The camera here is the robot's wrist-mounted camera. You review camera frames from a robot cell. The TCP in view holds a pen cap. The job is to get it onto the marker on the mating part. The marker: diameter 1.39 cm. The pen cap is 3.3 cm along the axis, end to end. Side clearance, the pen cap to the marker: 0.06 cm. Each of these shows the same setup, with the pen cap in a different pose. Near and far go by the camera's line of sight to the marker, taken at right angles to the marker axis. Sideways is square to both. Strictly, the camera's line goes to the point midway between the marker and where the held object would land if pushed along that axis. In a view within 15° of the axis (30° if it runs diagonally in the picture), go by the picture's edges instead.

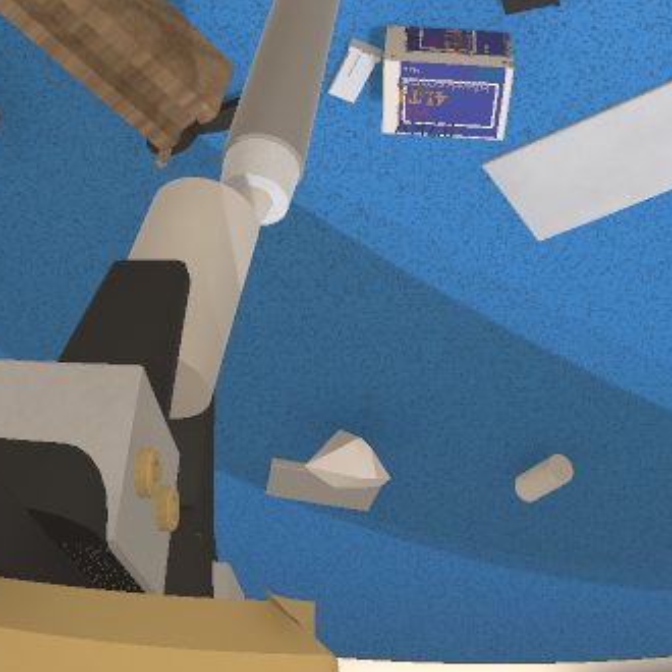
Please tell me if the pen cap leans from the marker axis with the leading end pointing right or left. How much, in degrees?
2° right
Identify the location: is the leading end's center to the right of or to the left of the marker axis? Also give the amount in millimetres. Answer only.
6.9 mm left
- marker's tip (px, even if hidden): (246, 224)

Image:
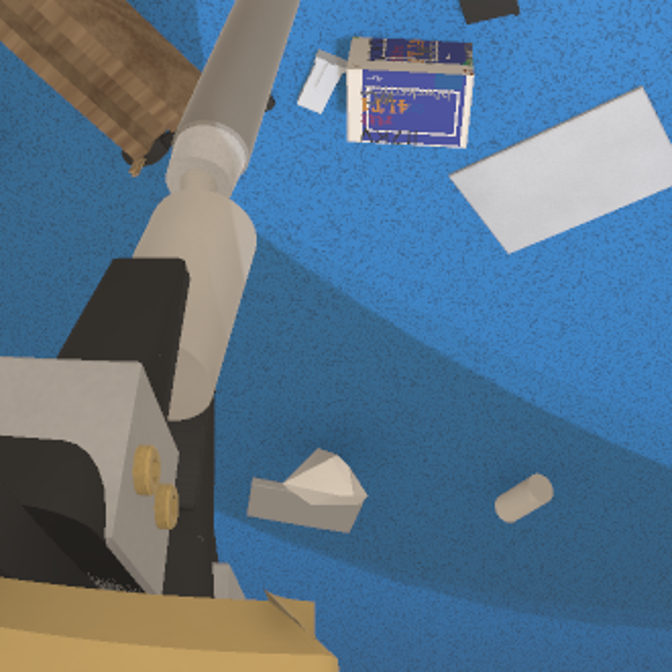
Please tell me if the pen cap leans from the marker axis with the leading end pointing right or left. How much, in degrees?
2° right
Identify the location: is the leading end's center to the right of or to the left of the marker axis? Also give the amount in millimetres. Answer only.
3.7 mm right
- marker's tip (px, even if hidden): (191, 205)

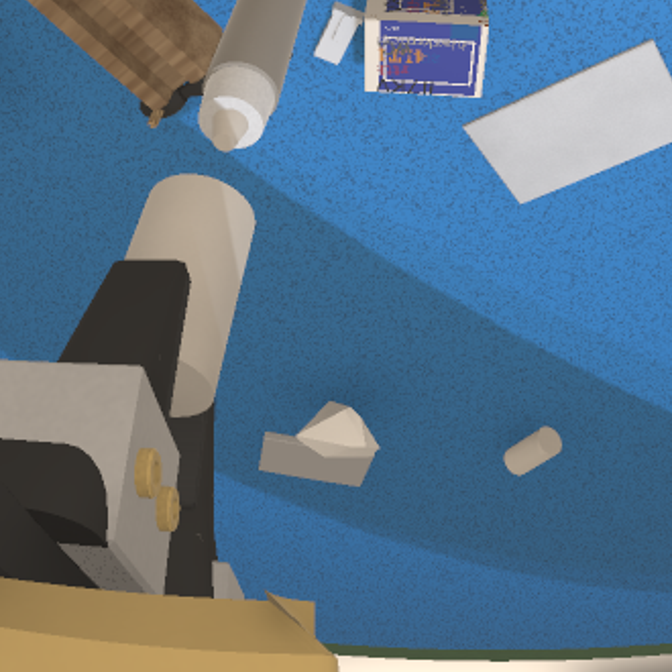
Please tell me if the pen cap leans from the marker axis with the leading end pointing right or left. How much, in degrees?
0°
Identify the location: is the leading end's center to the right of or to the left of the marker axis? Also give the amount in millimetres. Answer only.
0.0 mm
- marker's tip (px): (223, 142)

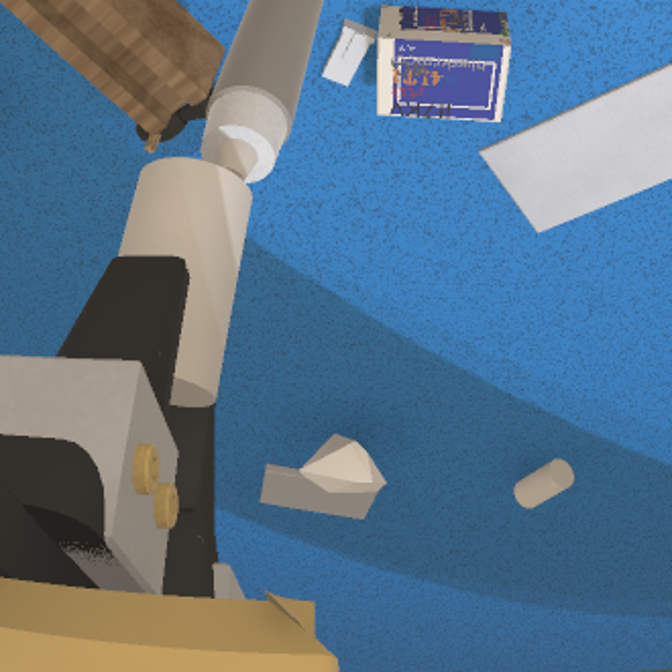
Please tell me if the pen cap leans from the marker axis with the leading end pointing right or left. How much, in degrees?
5° left
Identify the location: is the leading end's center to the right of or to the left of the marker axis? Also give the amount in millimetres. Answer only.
4.7 mm left
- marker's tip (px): (230, 178)

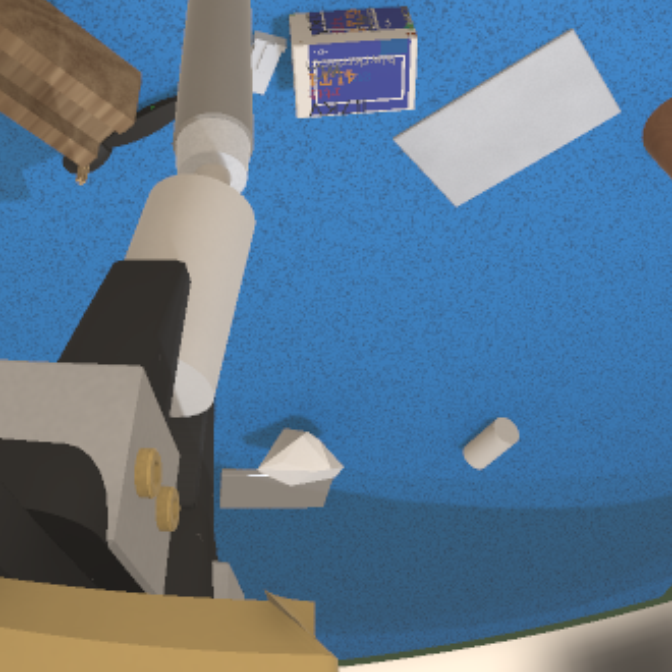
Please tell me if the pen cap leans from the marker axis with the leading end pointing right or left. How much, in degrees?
12° right
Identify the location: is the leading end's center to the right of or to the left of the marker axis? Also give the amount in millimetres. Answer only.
1.7 mm left
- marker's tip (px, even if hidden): (211, 200)

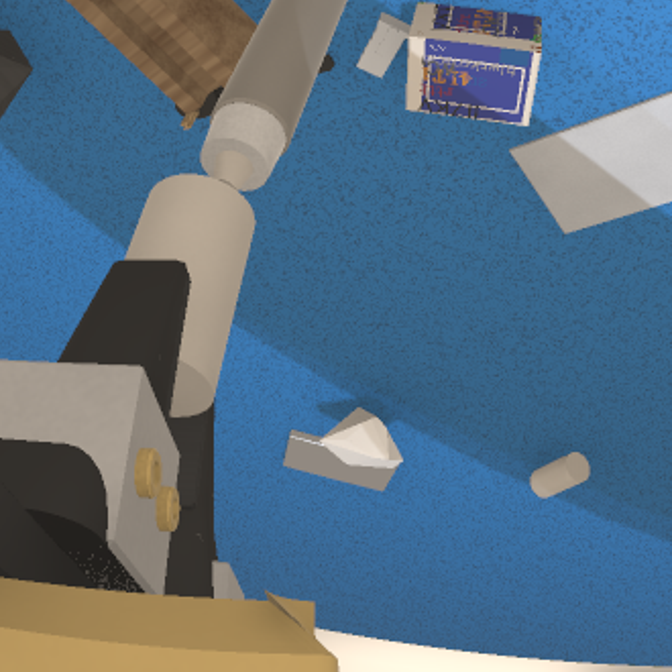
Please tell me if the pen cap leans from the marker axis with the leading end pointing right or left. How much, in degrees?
5° left
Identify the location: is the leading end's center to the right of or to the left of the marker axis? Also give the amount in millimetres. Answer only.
1.7 mm left
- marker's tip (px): (223, 188)

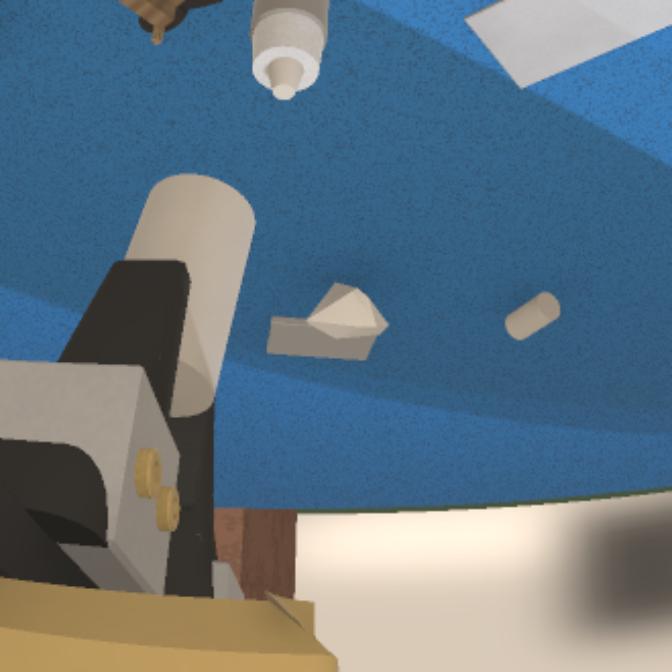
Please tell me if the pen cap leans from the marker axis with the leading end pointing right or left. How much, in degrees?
7° right
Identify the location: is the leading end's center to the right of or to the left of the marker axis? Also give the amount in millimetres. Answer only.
12.0 mm left
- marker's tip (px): (283, 92)

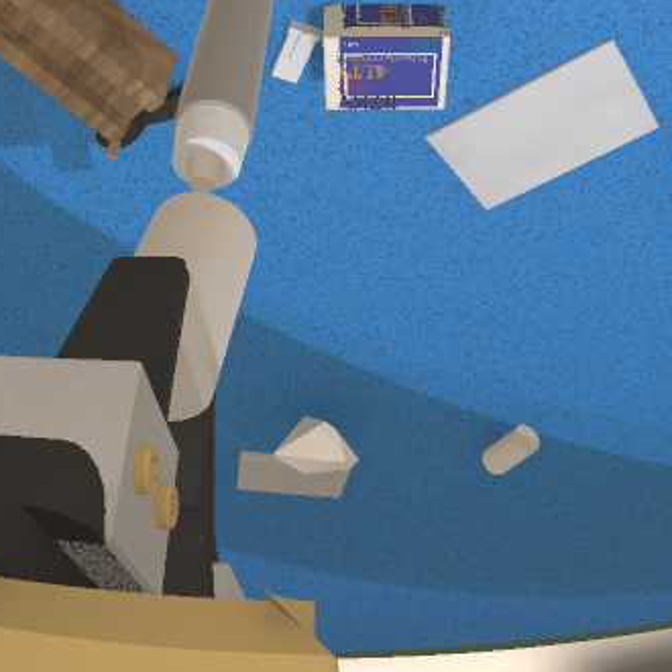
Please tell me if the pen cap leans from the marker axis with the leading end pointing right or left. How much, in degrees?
8° right
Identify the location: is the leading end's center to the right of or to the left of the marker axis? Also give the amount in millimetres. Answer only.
1.9 mm right
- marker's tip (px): (201, 185)
